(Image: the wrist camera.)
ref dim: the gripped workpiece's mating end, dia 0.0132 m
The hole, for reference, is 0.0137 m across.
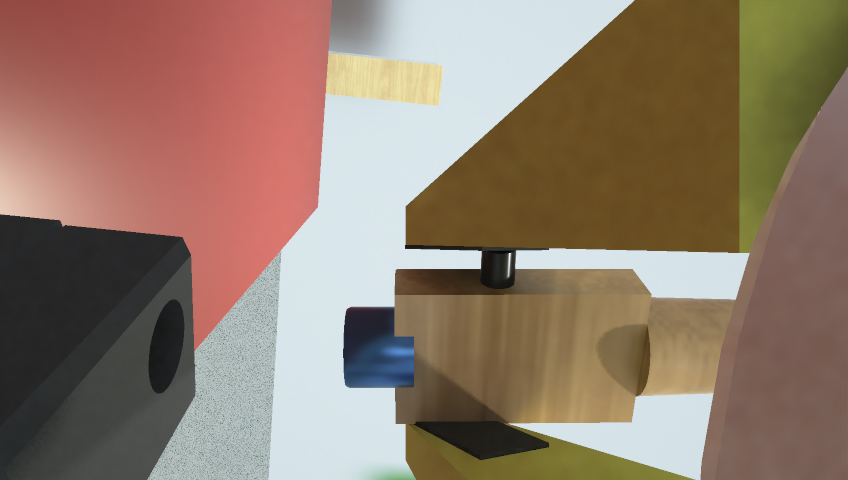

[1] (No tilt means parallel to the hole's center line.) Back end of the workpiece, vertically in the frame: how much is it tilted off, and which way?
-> 6°, up

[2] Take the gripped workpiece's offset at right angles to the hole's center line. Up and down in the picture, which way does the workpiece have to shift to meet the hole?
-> Down

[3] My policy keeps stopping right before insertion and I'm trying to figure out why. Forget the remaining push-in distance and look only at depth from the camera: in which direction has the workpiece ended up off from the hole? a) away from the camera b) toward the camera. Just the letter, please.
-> a

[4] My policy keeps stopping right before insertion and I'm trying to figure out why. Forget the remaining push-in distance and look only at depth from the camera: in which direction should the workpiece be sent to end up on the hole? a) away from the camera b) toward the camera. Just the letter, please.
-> b

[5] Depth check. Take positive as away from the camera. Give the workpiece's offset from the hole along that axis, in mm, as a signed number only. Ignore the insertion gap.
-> +11
